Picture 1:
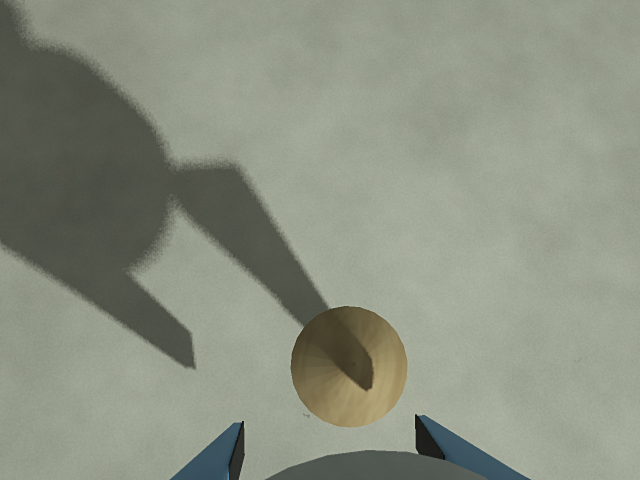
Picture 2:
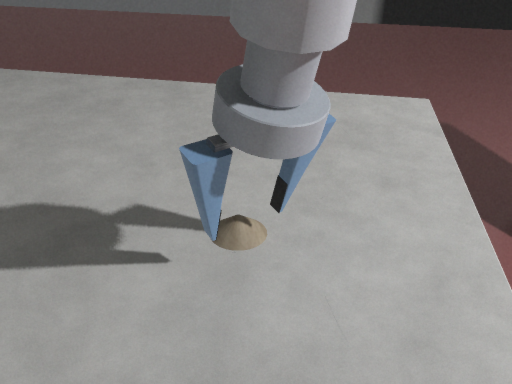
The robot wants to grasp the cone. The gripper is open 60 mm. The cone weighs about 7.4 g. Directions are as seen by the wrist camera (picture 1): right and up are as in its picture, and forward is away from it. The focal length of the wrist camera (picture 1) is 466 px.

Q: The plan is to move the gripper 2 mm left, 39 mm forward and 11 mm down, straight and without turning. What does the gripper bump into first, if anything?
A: The table
